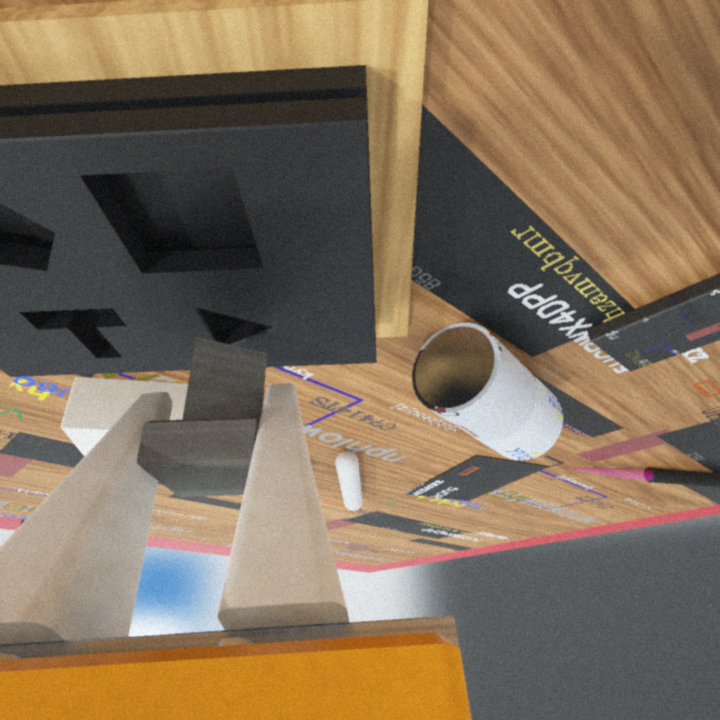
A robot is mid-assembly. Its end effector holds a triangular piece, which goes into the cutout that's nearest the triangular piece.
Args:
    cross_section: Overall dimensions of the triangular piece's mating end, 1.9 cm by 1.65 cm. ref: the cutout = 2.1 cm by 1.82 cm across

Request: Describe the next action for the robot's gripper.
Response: It's lined up and straight, so slide it straight in.
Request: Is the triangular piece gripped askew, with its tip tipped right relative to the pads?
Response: Yes
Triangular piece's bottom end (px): (226, 354)
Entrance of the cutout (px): (230, 330)
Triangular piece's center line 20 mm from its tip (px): (218, 423)
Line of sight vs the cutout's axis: 58°
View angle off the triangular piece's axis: 60°
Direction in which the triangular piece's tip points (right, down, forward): [-0.02, -0.87, 0.50]
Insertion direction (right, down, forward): [-0.02, -0.87, 0.50]
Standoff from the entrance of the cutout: 8.0 mm
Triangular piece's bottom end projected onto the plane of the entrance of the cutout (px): (229, 330)
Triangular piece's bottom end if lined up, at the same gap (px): (227, 354)
